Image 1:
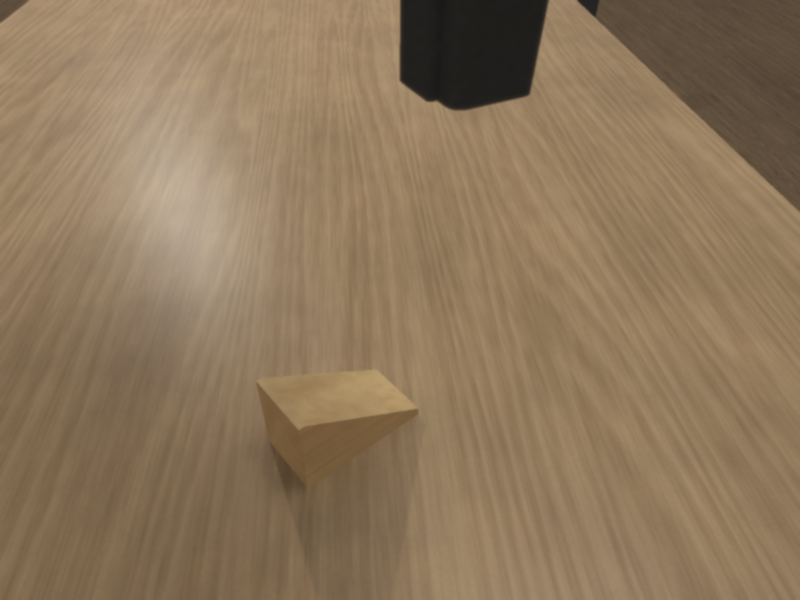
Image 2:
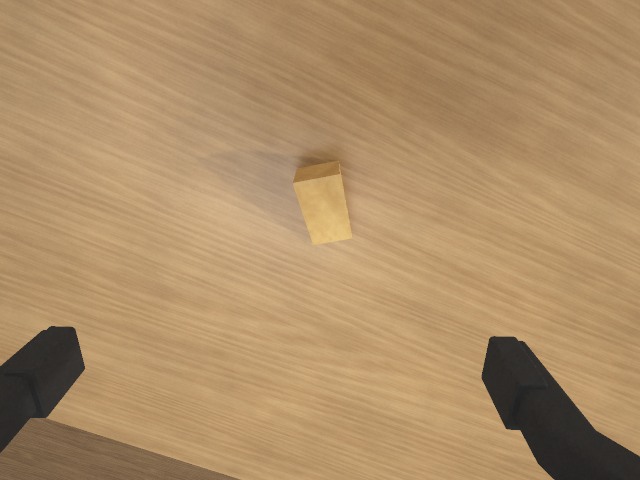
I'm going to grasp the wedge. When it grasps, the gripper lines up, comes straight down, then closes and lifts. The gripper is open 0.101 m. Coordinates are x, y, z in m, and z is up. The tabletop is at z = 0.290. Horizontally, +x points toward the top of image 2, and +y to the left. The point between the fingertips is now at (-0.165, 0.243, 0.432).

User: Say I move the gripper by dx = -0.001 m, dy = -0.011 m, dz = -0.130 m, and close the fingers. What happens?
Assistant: It's held firmly, and lifts cleanly.
